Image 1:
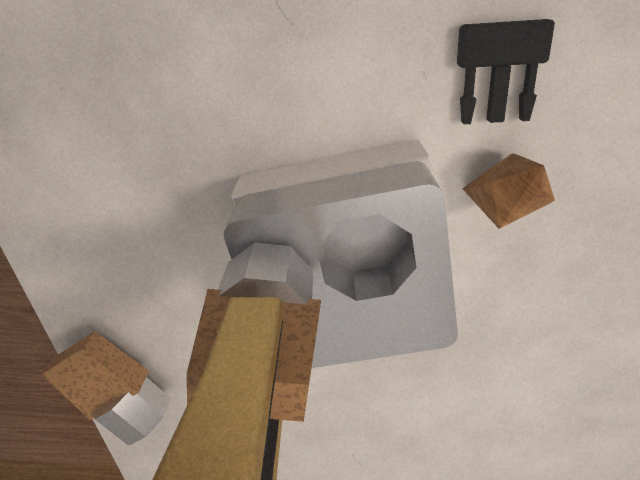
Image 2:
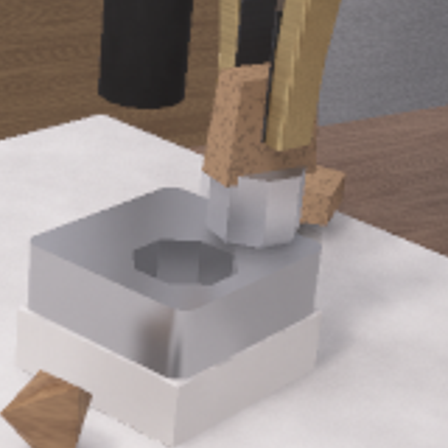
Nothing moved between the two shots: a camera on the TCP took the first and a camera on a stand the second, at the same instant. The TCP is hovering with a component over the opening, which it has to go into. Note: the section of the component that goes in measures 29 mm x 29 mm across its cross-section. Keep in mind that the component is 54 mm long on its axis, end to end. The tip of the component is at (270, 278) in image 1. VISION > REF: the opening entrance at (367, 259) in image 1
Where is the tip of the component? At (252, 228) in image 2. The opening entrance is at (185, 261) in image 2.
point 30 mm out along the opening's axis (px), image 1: (375, 312)
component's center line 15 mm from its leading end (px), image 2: (257, 186)
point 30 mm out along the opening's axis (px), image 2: (193, 172)
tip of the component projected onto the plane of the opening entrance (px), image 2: (251, 233)
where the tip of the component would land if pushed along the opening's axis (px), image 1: (270, 276)
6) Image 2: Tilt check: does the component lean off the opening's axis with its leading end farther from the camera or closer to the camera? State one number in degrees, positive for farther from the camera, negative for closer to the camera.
0
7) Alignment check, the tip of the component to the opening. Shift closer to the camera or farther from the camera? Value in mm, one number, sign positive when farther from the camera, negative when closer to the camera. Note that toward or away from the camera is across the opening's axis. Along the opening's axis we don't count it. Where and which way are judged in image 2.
-27.5
